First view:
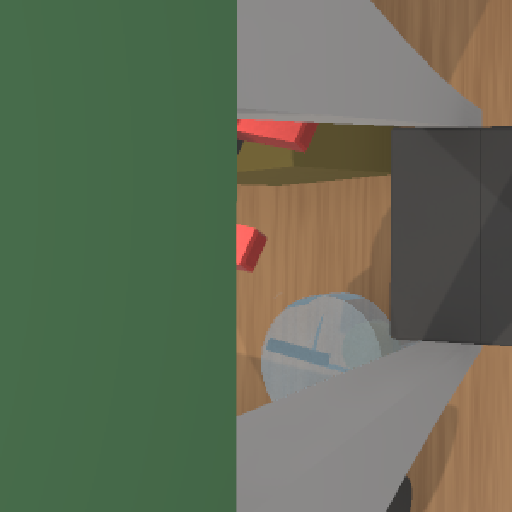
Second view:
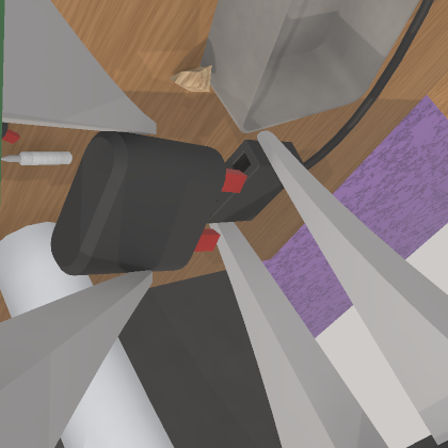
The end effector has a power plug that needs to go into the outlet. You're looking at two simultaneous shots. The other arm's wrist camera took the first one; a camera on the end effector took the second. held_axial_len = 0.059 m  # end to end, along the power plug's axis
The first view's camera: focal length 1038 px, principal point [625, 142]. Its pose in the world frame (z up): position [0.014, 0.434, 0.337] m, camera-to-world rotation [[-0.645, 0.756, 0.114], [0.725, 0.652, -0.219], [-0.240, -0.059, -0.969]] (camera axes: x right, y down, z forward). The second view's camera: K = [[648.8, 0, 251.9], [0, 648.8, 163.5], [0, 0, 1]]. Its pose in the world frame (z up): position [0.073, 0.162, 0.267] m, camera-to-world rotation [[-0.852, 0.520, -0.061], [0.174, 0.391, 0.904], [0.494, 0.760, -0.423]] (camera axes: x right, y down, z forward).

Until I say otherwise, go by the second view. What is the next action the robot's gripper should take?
Swing the power plug's back end 4° toward the bottom of the picture and 9° further from the camera, pivoting on its leading end. Turn it 27° clockwise, as seen from its back end. Move the power plug 10 mm toward the top of the picture and 16 mm further from the camera. Then guide it straight in.
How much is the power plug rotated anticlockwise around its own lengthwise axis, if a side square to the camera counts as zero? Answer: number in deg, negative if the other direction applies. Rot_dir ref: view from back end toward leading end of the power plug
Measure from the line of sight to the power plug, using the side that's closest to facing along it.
-27
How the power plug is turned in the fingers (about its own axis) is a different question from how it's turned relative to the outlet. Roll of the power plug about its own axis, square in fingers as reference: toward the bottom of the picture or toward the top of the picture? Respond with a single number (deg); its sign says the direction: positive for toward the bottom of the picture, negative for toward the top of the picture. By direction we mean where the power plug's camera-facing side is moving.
25
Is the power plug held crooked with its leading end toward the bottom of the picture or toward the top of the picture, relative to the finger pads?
Down
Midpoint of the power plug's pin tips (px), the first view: [283, 189]
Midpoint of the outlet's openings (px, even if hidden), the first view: [407, 230]
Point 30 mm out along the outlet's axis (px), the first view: [263, 226]
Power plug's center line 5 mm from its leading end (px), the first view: [257, 184]
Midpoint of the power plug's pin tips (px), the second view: [227, 211]
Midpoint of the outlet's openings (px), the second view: [224, 183]
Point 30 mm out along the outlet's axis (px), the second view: [156, 183]
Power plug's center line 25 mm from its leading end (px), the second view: [173, 208]
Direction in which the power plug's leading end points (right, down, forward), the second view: [0.61, 0.10, 0.79]
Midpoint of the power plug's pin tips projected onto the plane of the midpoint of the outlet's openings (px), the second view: [255, 209]
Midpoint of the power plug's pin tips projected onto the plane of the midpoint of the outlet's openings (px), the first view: [353, 190]
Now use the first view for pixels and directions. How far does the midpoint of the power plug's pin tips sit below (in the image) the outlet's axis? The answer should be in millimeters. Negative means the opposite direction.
-6
